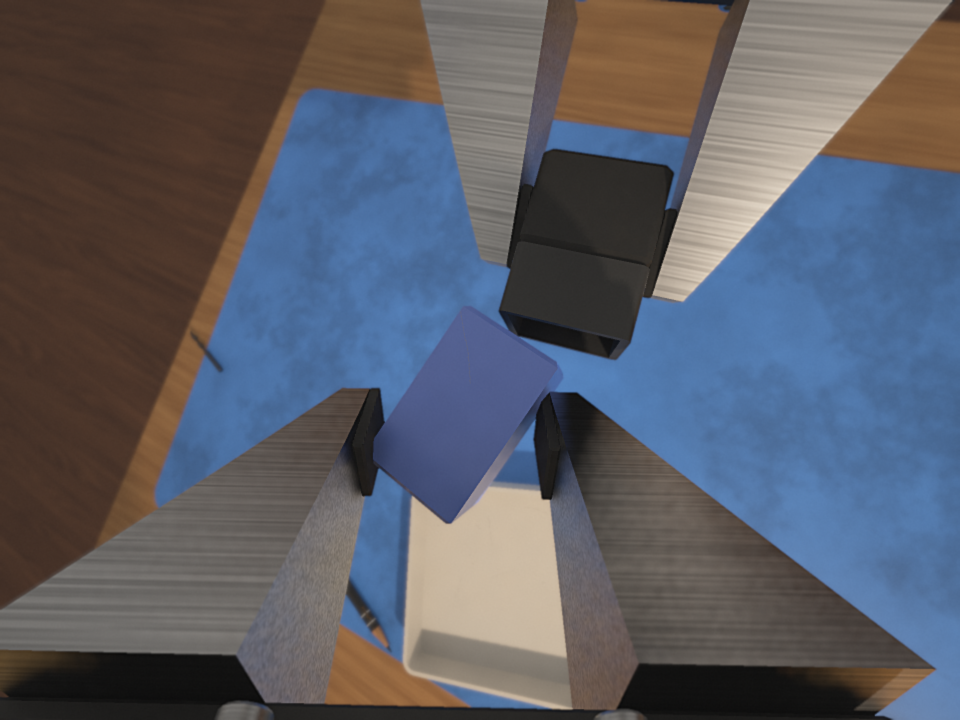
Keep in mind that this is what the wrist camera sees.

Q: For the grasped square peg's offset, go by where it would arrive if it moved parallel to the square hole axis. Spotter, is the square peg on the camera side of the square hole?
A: Yes

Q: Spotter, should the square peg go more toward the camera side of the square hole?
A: No

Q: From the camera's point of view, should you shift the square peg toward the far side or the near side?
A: The far side

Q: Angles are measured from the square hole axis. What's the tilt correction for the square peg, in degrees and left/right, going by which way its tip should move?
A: 19° left

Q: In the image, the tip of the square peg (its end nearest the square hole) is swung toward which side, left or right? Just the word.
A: right

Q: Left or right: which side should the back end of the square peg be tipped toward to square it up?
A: Right

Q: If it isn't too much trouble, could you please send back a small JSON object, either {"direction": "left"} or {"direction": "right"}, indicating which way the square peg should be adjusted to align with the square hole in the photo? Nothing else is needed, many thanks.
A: {"direction": "right"}

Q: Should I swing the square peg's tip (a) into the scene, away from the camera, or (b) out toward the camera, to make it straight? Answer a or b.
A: a

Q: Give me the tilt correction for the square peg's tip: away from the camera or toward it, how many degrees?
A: Away from the camera, 5°
